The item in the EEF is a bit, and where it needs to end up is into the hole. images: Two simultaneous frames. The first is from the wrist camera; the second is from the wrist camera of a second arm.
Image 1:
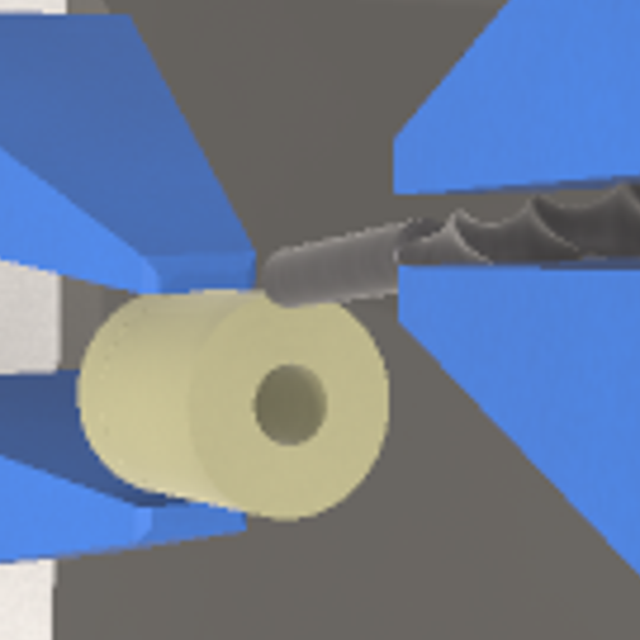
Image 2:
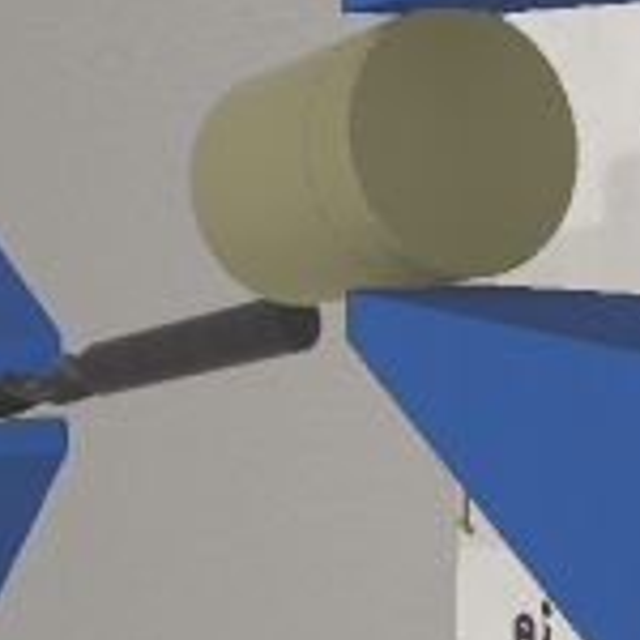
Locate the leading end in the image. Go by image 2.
(301, 320)
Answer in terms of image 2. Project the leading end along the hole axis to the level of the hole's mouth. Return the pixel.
(305, 319)
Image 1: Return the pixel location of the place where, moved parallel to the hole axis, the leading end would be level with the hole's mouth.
(283, 279)
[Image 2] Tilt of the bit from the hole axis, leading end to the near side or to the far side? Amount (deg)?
9.1 deg to the far side
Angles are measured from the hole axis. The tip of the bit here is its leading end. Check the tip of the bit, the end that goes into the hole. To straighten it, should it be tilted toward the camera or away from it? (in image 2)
Toward the camera
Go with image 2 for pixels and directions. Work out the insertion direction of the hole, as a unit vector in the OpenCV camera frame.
[0.48, -0.14, -0.87]
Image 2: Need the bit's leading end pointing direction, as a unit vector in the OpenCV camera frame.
[0.59, -0.21, -0.78]
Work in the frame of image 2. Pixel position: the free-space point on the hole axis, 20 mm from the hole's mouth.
(189, 216)
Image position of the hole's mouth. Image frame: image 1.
(291, 404)
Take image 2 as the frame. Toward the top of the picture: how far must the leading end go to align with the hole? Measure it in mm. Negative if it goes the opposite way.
10.3
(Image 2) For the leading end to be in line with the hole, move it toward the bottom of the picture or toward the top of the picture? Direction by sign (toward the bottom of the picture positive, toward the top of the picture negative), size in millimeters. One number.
-10.3
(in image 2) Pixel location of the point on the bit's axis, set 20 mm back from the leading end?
(163, 353)
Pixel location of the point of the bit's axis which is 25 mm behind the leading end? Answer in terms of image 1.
(397, 258)
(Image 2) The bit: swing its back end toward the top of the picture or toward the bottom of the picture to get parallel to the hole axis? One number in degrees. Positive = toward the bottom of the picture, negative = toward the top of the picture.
-2.6
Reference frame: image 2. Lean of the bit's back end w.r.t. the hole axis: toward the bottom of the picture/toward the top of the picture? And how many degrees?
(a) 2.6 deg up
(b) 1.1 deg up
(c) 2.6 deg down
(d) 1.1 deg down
c
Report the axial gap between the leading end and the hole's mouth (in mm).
0.7
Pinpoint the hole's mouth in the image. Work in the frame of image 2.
(298, 186)
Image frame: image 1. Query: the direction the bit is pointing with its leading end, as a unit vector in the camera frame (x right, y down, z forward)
[-0.35, 0.09, 0.93]
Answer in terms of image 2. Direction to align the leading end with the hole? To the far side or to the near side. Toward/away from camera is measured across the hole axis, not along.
Far side
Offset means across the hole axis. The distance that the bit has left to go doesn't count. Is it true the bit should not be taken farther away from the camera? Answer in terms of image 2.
No
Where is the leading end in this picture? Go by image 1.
(287, 279)
